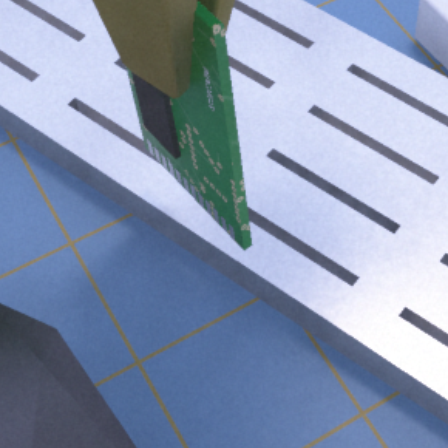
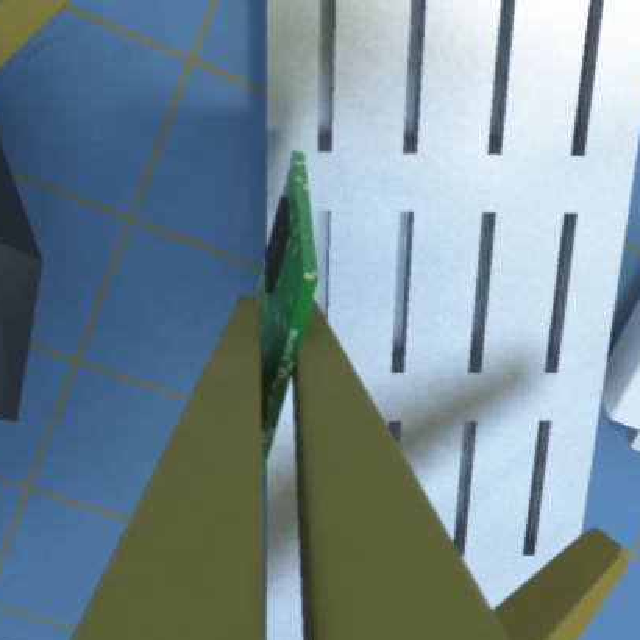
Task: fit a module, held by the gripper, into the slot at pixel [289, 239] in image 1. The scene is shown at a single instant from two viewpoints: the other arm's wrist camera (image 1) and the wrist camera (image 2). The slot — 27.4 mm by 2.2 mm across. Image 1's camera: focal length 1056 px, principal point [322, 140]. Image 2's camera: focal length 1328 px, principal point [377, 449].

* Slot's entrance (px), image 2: [321, 294]
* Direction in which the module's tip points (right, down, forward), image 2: [-0.08, -0.47, 0.88]

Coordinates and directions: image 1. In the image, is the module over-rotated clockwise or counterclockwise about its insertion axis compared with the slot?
clockwise

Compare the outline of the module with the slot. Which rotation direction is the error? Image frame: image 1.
Clockwise
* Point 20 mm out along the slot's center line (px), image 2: [327, 353]
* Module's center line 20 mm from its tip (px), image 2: [276, 292]
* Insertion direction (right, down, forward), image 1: [-0.03, 0.60, 0.80]

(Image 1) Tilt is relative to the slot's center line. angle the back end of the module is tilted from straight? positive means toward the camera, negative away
-2°

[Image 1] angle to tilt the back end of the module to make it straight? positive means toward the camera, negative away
+2°
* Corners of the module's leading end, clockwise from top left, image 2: [293, 149], [304, 152], [258, 327], [247, 324]
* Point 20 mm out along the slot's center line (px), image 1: [289, 171]
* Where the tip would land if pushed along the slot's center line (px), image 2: [274, 214]

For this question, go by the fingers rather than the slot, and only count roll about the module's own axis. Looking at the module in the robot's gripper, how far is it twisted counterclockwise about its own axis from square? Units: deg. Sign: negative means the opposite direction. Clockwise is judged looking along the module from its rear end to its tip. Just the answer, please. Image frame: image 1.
-14
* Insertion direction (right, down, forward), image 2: [-0.08, -0.51, 0.85]

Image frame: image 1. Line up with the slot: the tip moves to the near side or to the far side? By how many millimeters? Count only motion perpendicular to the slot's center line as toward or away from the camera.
Near side, 3.0 mm
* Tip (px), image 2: [275, 241]
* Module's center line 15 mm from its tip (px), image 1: [186, 137]
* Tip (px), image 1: [197, 195]
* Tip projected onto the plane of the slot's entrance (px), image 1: [201, 230]

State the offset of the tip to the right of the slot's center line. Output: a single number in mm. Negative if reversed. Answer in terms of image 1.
-14.6
